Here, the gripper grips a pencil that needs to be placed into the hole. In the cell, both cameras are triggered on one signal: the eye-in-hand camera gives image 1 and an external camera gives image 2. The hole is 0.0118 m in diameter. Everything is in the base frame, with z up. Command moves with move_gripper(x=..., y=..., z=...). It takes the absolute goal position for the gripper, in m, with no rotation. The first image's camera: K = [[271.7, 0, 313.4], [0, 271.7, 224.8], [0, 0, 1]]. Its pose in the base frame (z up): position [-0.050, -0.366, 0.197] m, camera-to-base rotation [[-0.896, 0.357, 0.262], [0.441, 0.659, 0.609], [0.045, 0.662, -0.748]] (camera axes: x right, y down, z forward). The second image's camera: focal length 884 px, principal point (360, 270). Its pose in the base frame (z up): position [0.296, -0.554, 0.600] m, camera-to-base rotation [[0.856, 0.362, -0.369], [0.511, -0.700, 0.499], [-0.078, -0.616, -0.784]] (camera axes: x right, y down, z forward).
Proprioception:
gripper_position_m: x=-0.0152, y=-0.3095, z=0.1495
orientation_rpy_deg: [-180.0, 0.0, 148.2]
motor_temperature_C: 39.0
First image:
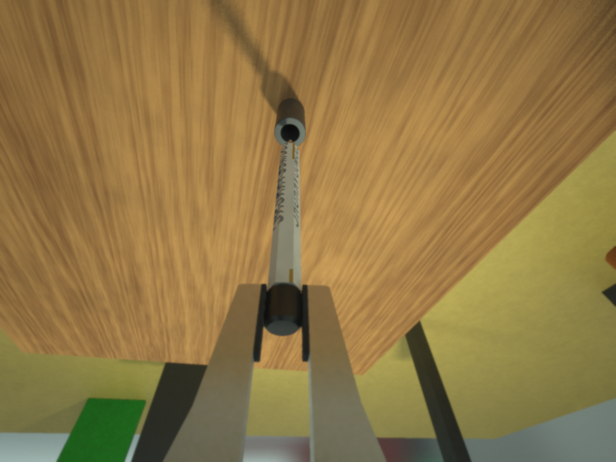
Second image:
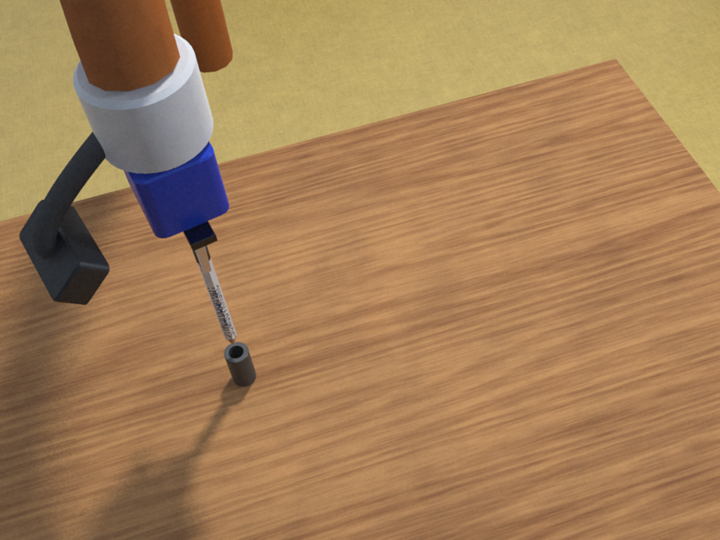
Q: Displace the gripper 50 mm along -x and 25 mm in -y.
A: move_gripper(x=-0.0652, y=-0.3345, z=0.1495)
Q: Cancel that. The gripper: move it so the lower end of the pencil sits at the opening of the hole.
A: move_gripper(x=-0.0150, y=-0.3098, z=0.1397)
